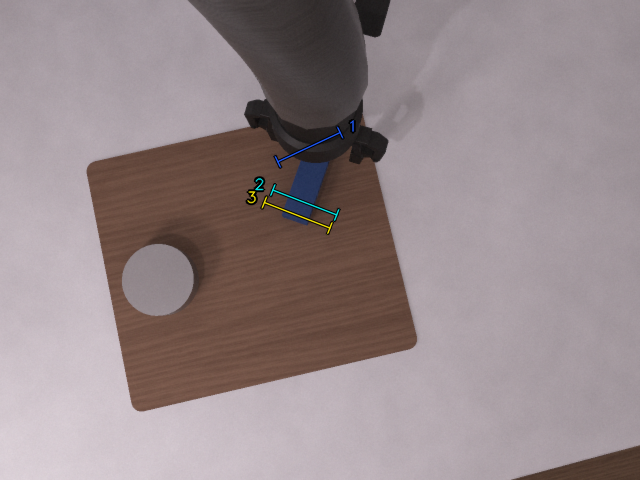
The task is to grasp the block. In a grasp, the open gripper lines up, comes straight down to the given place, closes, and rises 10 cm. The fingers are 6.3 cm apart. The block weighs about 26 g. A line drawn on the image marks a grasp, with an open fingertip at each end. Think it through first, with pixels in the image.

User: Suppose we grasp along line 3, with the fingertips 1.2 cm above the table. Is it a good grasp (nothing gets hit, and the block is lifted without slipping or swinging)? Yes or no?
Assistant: Open fingertips: (264, 202) and (329, 228)
Way in: clear.
The fingers overlap it by 0.6 cm from their tips.
Width at the pads: 2.3 cm
Once gripped, the pads press on it head-on.
Weight: about 26 g
Center of mass: (307, 183), 3.1 cm horizontally from the middle of where it's gripped
The pads can hold that.
Answer: Yes
